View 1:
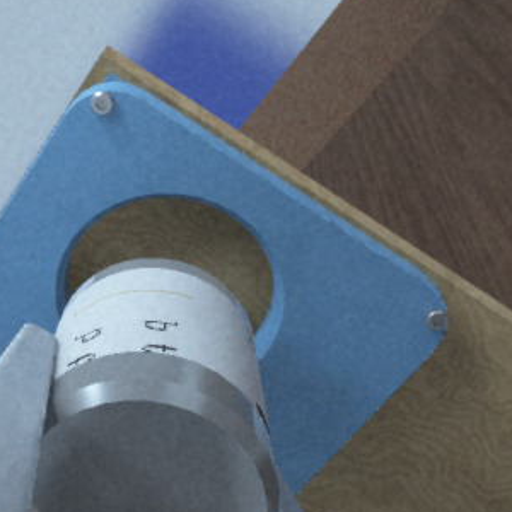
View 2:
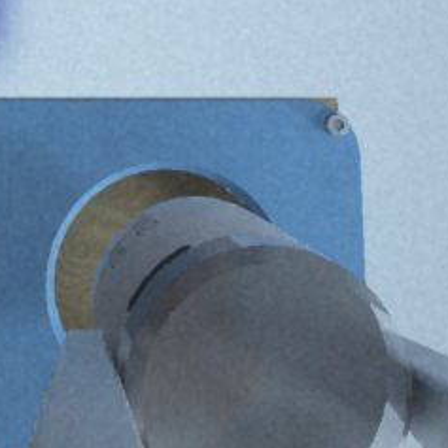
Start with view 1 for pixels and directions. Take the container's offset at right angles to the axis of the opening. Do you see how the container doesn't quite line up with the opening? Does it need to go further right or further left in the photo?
It needs to go further right.

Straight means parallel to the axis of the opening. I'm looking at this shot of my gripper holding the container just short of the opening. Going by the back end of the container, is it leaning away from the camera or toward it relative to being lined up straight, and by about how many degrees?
Toward the camera, 2°

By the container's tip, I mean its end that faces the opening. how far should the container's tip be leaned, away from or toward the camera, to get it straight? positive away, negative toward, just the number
-2°
